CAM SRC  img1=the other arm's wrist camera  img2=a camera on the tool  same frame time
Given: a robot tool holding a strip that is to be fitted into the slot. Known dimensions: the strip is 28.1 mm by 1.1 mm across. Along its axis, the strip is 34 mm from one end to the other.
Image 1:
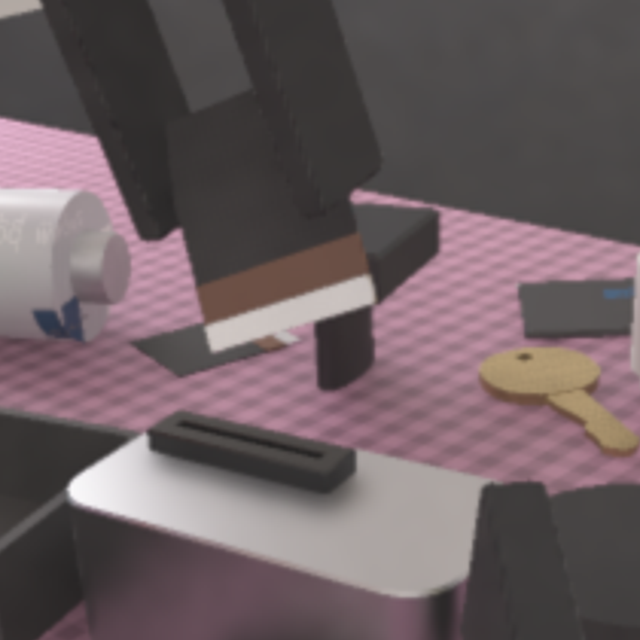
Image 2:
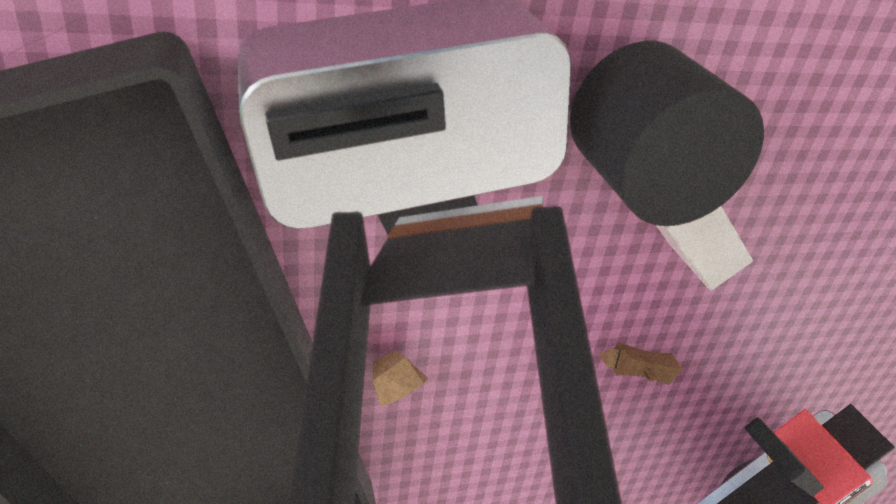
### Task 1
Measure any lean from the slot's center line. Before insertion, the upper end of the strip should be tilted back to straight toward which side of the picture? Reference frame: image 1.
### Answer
Right
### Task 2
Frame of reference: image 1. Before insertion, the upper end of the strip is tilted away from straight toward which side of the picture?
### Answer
Left
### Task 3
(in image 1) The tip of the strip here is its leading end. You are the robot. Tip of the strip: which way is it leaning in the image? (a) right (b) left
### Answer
a
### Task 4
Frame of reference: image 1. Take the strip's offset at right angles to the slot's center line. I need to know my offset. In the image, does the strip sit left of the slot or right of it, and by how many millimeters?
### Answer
Right of it, 8.0 mm
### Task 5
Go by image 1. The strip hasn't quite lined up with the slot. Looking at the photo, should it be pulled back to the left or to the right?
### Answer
It should be pulled back to the left.
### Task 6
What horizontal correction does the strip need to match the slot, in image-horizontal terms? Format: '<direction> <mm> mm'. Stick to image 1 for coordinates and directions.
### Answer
left 8.0 mm
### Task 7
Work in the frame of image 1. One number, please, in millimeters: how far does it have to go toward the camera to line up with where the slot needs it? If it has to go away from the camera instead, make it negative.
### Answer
-16.2 mm
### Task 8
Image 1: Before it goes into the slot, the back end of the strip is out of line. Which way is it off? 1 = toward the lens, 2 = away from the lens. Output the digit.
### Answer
2
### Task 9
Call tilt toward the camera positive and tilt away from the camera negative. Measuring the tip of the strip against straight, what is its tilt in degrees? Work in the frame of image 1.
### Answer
+25°
